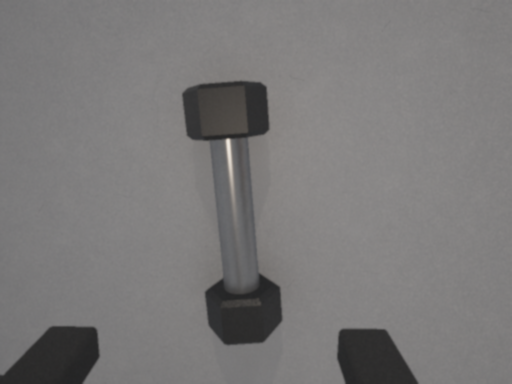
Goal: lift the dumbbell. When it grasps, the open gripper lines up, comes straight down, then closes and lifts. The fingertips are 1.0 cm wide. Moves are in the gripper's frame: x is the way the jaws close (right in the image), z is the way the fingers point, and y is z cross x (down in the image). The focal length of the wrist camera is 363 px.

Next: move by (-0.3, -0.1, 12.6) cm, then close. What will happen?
The fingers miss it, and close on air.

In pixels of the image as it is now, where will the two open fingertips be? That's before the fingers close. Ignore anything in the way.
(182, 215) and (288, 216)
